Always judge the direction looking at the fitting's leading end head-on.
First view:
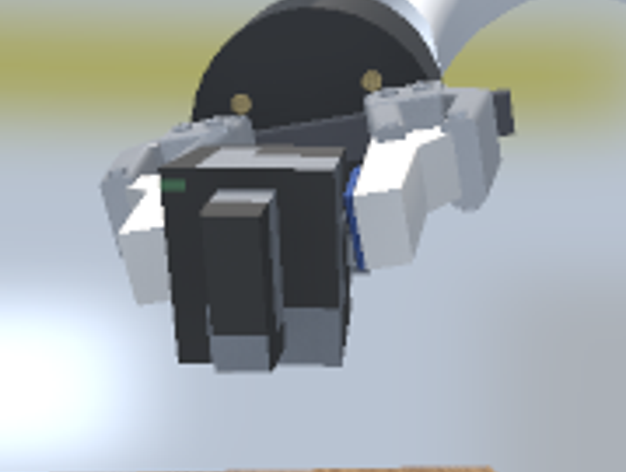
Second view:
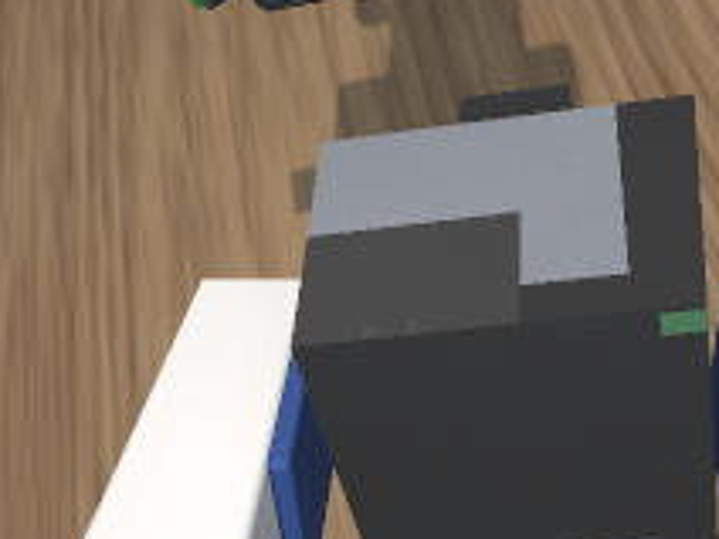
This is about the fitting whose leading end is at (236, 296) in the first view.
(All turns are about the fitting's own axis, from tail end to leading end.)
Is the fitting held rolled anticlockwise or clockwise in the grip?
Clockwise

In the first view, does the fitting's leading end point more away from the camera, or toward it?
Toward

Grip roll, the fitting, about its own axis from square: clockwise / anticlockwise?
Clockwise
